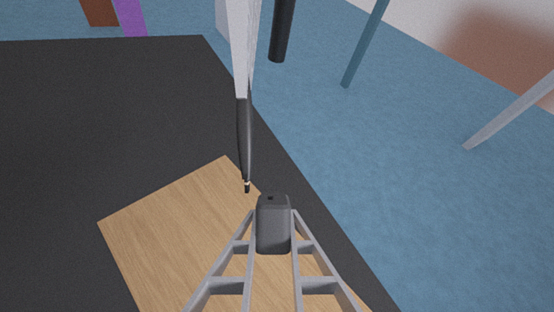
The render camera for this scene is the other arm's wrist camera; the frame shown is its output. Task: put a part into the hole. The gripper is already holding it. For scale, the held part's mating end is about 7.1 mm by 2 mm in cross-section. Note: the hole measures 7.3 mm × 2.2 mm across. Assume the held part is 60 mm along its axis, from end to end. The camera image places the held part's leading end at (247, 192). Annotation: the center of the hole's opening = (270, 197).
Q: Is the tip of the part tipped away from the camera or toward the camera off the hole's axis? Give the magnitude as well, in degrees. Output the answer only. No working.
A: Toward, 1 degree
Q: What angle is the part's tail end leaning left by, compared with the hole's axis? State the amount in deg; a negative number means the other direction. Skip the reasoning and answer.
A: +2
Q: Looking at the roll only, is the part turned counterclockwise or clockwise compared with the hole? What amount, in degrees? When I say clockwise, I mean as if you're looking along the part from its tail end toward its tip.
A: Unclear from this view: somewhere between 7 degrees clockwise and 26 degrees counterclockwise. A closer look or another angle would help.
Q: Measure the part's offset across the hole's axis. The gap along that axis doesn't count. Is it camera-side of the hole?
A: No.
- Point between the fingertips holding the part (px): (243, 100)
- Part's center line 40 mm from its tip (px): (244, 109)
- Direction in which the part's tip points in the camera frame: [0.03, 1.00, 0.05]
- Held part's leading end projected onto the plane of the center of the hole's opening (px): (247, 192)
